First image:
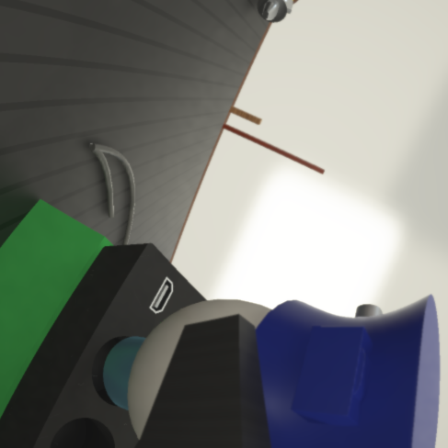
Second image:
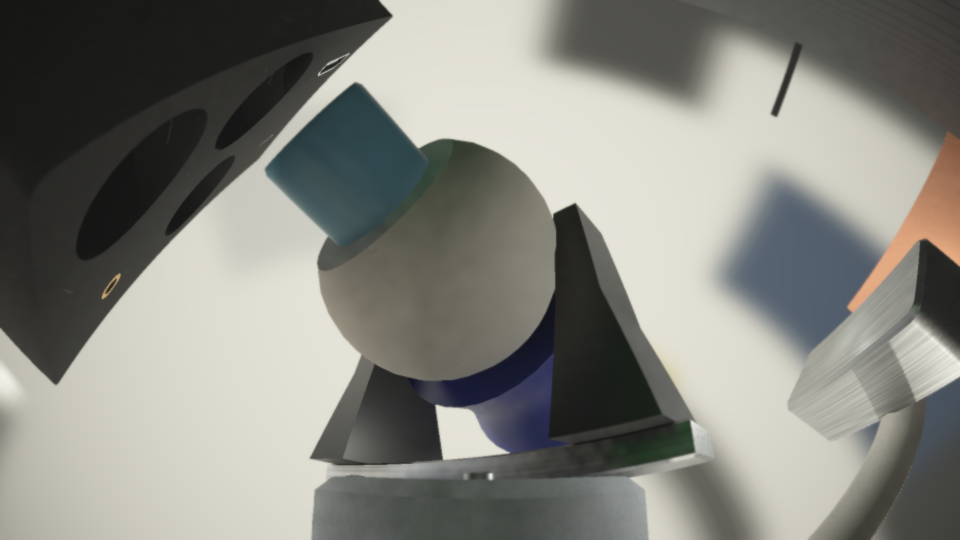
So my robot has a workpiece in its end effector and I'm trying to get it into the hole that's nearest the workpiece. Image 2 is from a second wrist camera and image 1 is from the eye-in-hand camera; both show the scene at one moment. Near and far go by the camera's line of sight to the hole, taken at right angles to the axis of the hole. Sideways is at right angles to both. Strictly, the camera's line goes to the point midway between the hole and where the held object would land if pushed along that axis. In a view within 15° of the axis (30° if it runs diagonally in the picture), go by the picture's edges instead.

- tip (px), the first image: (132, 372)
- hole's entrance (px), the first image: (123, 371)
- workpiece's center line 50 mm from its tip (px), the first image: (249, 400)
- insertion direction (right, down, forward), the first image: [-0.86, 0.12, 0.50]
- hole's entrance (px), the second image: (264, 101)
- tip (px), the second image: (308, 124)
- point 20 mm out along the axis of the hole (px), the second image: (325, 165)
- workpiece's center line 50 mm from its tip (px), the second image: (455, 276)
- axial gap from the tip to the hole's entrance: 11.1 mm
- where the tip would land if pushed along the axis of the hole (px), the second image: (274, 88)
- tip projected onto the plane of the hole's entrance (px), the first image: (115, 366)
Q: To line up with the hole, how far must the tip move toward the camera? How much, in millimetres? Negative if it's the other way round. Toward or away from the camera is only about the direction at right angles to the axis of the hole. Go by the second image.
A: -2.4
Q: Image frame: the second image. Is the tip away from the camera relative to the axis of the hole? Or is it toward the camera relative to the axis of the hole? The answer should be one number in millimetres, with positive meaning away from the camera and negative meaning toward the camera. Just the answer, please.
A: -2.4
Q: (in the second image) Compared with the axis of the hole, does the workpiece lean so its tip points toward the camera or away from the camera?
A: toward
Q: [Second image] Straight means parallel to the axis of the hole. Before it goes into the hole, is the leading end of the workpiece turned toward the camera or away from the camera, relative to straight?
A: toward
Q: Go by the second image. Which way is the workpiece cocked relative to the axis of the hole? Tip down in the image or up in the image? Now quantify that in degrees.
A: 0°
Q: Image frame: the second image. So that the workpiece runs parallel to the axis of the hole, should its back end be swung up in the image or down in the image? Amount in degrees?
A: 0°
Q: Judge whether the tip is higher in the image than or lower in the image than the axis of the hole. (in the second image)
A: higher
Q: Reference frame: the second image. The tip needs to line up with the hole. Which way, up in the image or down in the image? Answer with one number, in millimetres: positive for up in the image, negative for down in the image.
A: -3.4
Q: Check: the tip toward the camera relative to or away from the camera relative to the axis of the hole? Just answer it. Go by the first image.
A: toward
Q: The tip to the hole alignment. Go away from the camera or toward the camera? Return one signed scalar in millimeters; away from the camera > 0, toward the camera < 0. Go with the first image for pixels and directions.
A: +4.1
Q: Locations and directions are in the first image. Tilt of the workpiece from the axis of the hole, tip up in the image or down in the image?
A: down
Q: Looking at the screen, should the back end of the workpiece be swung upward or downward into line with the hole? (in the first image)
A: downward
